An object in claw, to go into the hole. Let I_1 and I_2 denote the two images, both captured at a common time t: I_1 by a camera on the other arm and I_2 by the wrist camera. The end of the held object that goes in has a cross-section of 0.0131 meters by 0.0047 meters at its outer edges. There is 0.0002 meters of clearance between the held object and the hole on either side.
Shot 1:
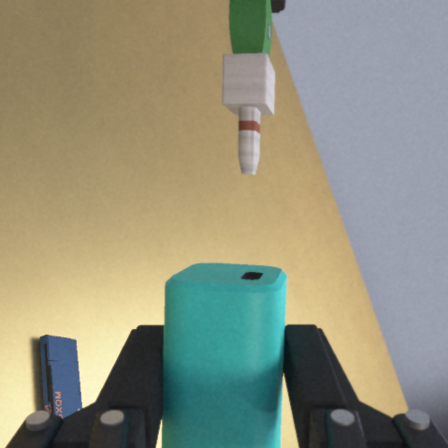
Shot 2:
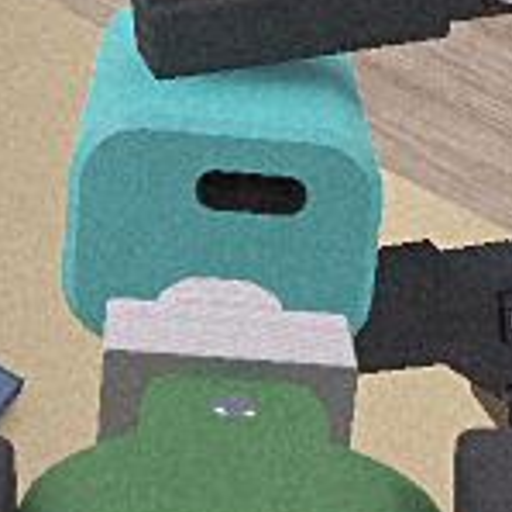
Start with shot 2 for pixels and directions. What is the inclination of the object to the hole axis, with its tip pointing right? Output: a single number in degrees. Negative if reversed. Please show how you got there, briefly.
Tip at (218,292)
30 mm back along its center line: (226,417)
If it were straight, that would be at (219,414)
The difference has a component of 7.5 px right
At about 10.97 px/mm, that's 7.5 / 10.97 = 0.7 mm
Its back end leans asin(0.7 / 30) = 1° that way, so its tip points left
Final answer: -1
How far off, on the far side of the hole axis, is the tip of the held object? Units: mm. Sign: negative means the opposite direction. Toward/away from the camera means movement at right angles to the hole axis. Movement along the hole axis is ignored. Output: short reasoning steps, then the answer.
Shot 2: tip at (218,292), hole at (251,193)
Shot 1: tip at (248,174), hole at (252,275)
Let g be the gap along the axis, d the offset away from shot 2's camera, and s the offset to the right in shot 2
s ≈ -4.0 mm
In shot 2 it looks 10.3 mm out along the axis: 0.32 g + 0.95 d + 0.03 s = 10.3
In shot 1 it looks 27.2 mm out along the axis: 0.99 g - 0.16 s = 27.2
Solving: g = 26.8 mm, d = 1.9 mm
Final answer: +1.9
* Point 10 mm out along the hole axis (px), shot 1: (253,238)
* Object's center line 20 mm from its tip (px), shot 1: (250,98)
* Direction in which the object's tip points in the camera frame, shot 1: [-0.02, 1.00, 0.09]
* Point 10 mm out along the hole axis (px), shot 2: (252,221)
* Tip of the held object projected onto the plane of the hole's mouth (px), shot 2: (218,209)
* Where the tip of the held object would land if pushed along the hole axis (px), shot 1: (245,273)
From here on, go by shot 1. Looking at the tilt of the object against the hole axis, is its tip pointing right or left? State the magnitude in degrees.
1° right
